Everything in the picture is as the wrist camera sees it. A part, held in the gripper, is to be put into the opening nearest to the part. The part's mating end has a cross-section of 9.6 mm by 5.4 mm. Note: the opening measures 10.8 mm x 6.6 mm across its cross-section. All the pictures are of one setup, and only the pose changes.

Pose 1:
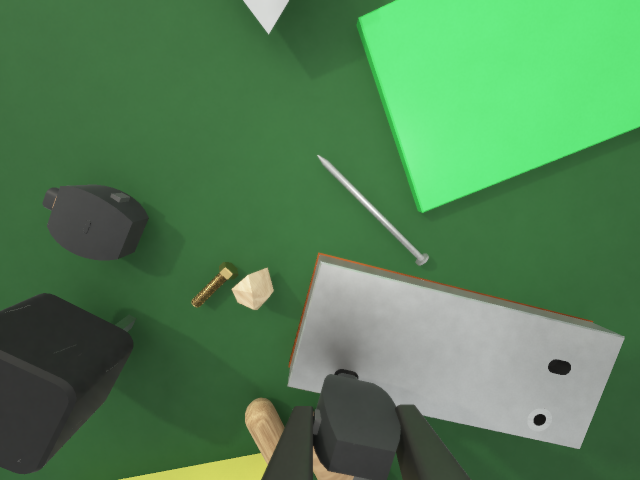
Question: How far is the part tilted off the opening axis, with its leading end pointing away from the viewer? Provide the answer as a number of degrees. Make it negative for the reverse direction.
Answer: 0
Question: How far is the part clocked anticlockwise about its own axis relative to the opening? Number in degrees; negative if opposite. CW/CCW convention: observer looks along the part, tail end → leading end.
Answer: 0
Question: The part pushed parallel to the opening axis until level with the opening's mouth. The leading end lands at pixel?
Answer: (346, 376)
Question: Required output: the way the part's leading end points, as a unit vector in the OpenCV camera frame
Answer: [-0.03, -0.12, 0.99]

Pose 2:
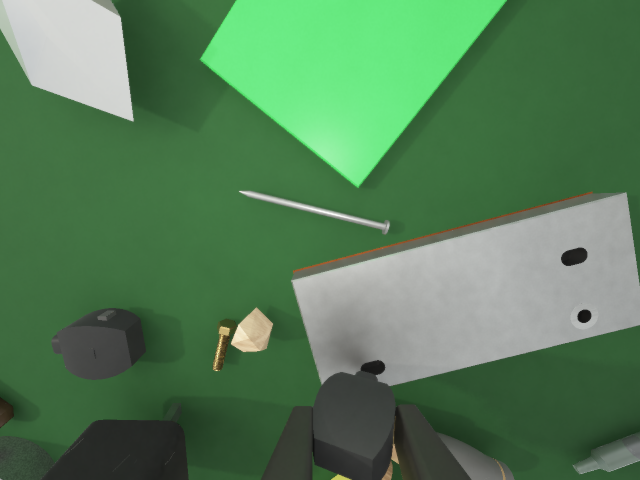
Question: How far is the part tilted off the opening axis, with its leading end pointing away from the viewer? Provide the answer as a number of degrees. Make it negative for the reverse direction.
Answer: -1
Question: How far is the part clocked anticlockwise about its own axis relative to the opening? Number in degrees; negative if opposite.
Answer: -16
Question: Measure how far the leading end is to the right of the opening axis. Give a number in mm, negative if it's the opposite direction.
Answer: -3.5
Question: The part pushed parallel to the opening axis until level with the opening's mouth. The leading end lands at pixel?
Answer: (365, 371)
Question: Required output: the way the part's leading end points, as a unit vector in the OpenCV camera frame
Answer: [0.36, -0.21, 0.91]

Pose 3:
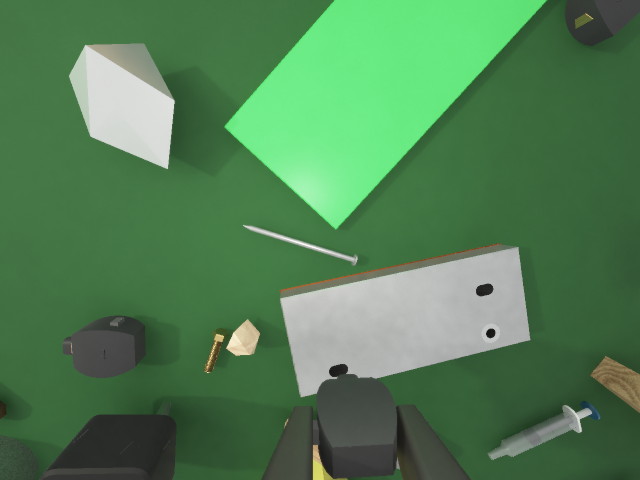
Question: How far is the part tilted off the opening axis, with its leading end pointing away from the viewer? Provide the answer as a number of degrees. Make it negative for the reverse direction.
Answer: -2
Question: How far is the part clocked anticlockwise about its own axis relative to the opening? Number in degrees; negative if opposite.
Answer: -9
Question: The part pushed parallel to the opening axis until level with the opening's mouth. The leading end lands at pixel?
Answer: (335, 342)
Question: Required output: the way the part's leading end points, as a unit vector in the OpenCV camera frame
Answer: [-0.03, -0.12, 0.99]
